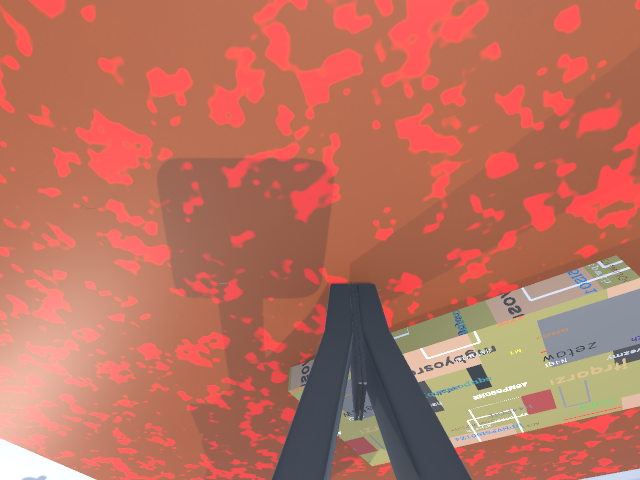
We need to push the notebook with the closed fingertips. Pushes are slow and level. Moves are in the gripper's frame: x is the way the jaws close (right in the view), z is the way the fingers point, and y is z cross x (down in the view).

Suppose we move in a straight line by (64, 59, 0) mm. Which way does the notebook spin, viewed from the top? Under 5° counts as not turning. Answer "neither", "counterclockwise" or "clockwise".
neither

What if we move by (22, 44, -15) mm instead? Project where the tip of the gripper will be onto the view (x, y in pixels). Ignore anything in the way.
(404, 409)
